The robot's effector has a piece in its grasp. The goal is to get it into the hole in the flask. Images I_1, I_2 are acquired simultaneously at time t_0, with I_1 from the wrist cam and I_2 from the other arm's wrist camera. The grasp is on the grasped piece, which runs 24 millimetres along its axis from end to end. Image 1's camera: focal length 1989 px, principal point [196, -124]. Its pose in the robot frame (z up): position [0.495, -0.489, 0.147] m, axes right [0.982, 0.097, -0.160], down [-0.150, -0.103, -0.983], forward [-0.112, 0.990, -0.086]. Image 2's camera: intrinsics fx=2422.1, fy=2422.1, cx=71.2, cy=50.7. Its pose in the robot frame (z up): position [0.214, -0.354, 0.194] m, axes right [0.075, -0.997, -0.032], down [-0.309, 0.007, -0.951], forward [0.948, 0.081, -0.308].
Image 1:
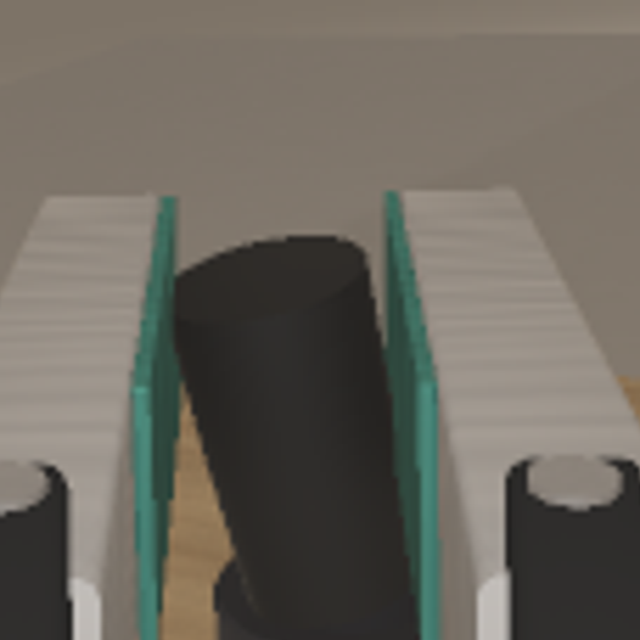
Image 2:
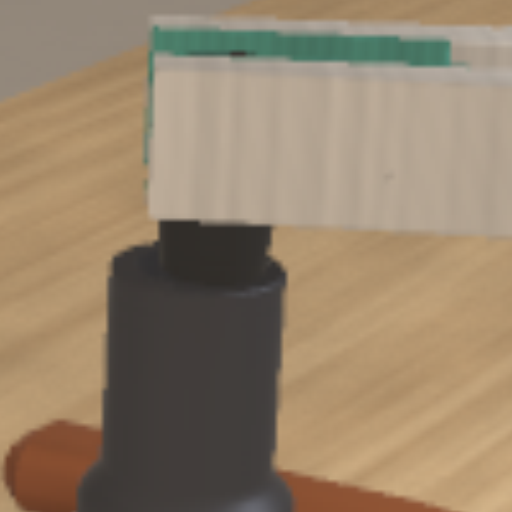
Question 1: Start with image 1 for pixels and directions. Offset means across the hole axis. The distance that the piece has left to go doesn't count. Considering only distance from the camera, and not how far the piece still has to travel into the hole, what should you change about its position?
Move it farther from the camera
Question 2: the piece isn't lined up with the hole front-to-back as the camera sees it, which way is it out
forward, toward the camera
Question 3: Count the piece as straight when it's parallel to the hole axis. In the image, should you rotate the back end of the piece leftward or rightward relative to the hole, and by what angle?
Rightward, 8°
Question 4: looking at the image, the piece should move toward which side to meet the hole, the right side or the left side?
the right side
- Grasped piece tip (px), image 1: [332, 579]
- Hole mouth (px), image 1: [353, 580]
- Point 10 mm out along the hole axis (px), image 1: [345, 455]
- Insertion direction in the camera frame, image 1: [0.07, 0.98, 0.16]
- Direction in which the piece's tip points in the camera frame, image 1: [0.22, 0.96, 0.16]
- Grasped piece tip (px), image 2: [213, 261]
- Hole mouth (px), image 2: [197, 265]
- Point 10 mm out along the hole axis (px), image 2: [202, 185]
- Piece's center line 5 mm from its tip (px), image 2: [215, 223]
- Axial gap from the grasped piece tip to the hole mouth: 1.1 mm
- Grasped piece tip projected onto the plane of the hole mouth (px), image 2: [212, 270]
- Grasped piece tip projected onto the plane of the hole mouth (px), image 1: [333, 592]
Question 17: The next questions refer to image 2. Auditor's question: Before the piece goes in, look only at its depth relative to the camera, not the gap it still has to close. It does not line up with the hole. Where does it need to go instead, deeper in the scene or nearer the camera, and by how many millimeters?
Deeper in the scene, 1.5 mm
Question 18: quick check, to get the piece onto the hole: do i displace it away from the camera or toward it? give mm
away from the camera, 1.5 mm
